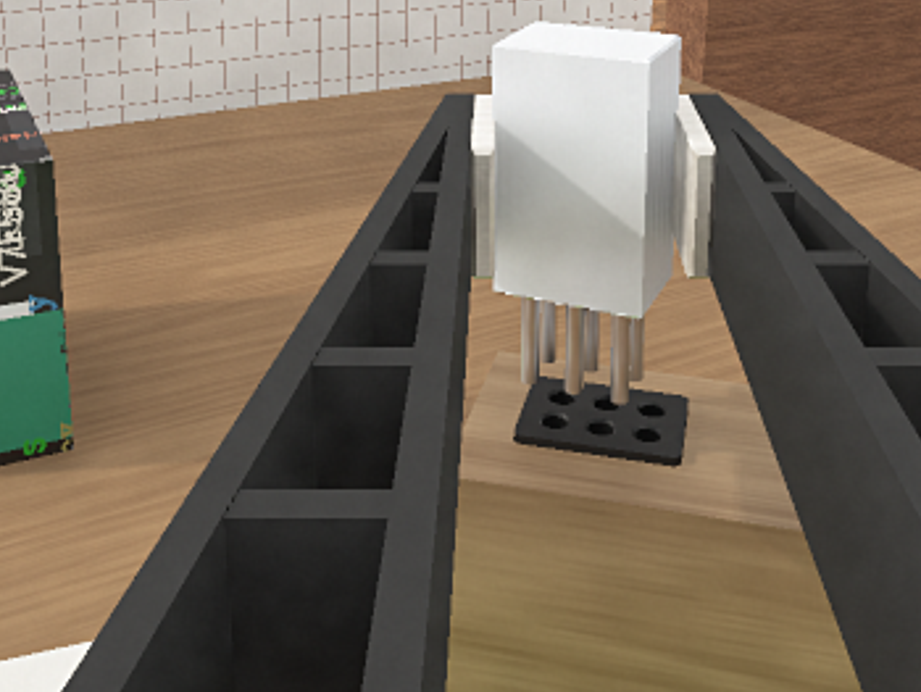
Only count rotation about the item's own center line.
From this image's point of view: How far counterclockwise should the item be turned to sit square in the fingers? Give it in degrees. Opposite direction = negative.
23
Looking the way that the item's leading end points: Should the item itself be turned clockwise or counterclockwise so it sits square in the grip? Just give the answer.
Counterclockwise
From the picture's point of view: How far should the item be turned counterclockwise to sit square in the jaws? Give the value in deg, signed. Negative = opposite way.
23
